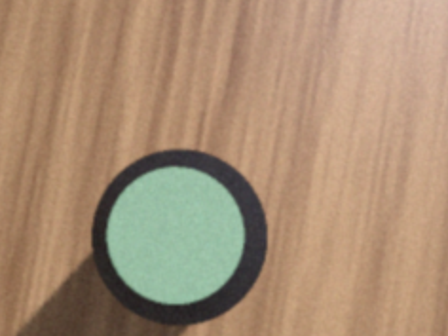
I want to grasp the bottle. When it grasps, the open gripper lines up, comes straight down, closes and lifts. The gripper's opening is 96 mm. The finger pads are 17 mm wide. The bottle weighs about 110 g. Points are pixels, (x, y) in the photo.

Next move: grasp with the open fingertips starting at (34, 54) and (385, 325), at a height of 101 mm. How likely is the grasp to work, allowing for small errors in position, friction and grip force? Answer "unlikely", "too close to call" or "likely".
too close to call
